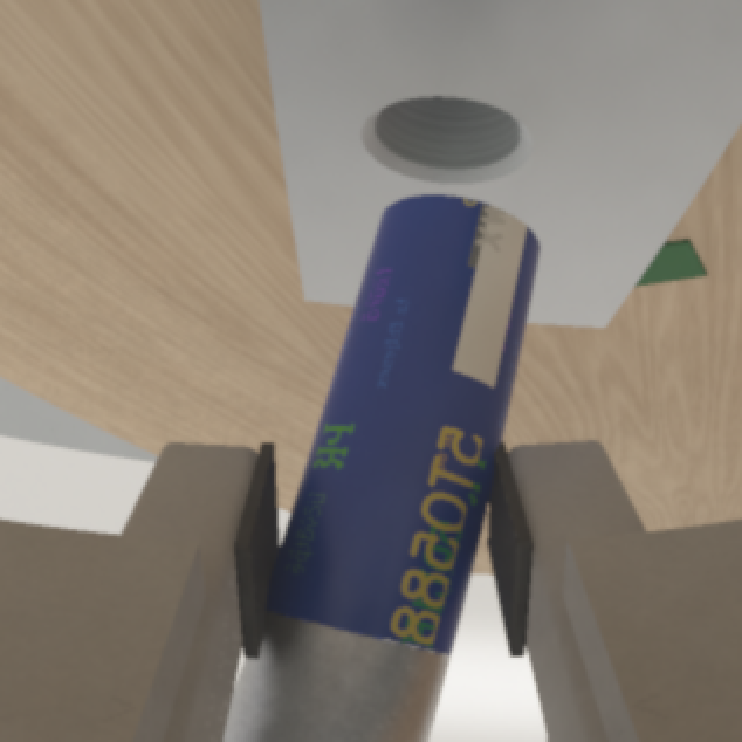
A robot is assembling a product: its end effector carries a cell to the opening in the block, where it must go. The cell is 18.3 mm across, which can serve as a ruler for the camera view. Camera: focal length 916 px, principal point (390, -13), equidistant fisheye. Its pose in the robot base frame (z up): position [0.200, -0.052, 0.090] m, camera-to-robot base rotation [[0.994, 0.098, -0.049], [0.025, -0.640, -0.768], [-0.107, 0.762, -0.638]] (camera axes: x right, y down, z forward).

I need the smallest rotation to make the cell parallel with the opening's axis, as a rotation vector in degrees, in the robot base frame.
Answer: [3, 8, 0]
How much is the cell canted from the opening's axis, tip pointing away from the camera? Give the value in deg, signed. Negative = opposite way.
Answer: +3
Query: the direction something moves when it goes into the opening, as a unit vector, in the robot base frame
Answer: [0.00, 0.00, -1.00]
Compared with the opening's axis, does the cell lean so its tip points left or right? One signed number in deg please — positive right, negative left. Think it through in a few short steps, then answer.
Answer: Tip at (460, 235)
50 mm back along its center line: (342, 680)
If it were straight, that would be at (417, 692)
The difference has a component of 75.4 px left
At about 10.81 px/mm, that's 75.4 / 10.81 = 7.0 mm
Its rear end leans asin(7.0 / 50) = 8° that way, so its tip points right
Final answer: +8
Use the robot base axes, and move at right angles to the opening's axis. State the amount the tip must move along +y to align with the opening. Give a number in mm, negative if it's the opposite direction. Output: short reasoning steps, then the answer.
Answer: Move right ≈ -2.5 mm, along [1.00, 0.05, 0.00]
Move farther from the camera ≈ 6.4 mm, along [0.05, -1.00, 0.00]
y: -2.5 × 0.05 + 6.4 × -1.0 = -6.5 mm
Final answer: -6.5
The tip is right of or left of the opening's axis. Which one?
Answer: Right
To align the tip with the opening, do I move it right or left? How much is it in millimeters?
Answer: Left, 2.5 mm
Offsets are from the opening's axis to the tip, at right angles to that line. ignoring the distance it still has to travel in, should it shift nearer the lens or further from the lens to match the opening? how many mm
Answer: further from the lens, 6.4 mm
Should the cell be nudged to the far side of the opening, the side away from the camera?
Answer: Yes
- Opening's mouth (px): (446, 143)
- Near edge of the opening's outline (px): (449, 103)
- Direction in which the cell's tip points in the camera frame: [0.25, -0.71, 0.66]
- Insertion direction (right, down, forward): [0.11, -0.76, 0.64]
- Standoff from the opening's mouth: 15.6 mm
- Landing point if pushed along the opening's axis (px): (469, 118)
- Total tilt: 9°
